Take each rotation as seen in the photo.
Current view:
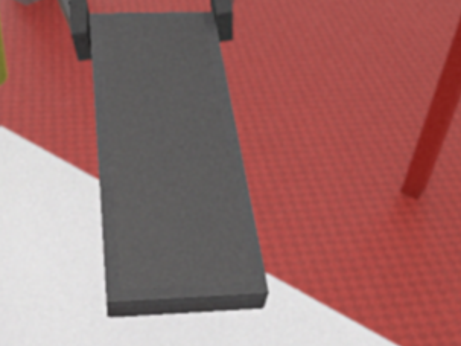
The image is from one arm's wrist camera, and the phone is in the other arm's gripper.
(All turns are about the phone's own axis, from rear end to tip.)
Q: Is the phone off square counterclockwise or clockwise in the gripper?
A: Clockwise

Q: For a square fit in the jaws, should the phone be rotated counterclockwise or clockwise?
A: Counterclockwise
